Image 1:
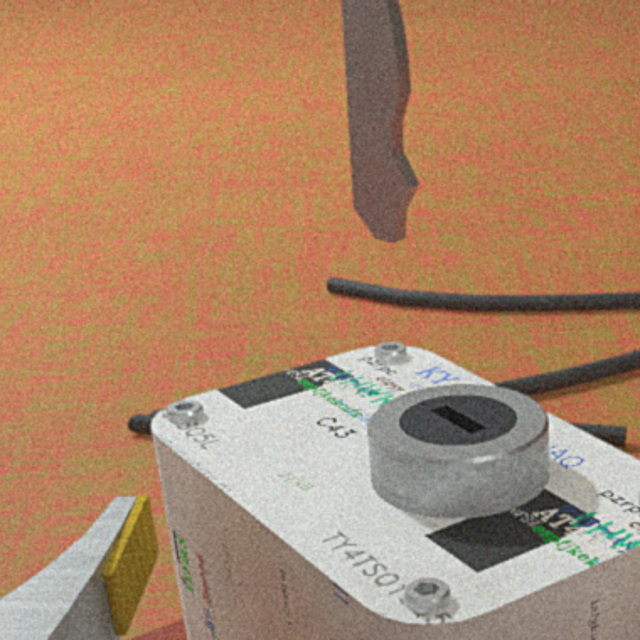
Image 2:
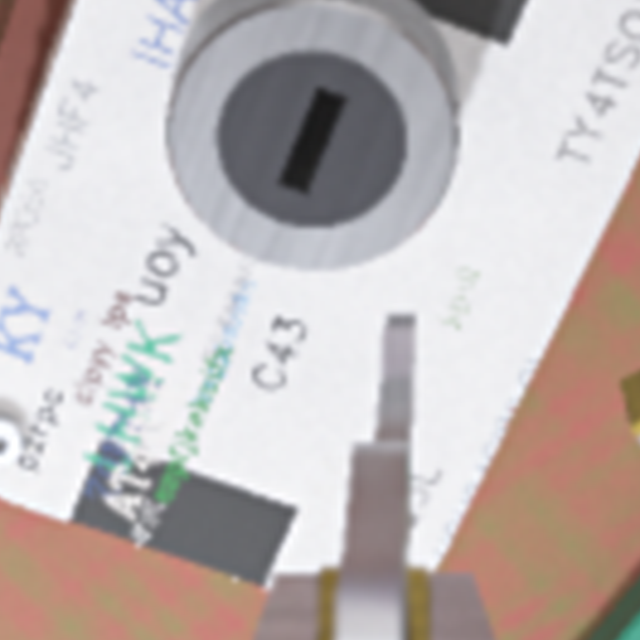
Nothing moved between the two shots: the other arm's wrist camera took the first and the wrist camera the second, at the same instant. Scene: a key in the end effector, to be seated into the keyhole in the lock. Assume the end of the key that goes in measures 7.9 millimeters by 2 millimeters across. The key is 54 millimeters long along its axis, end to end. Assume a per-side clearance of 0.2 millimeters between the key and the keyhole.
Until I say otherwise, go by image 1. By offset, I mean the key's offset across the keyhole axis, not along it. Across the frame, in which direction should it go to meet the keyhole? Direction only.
right
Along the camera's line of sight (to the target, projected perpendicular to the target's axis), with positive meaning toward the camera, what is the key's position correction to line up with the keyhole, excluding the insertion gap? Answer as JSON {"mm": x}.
{"mm": -3.6}
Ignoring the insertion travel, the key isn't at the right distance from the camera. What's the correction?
Move it farther from the camera.
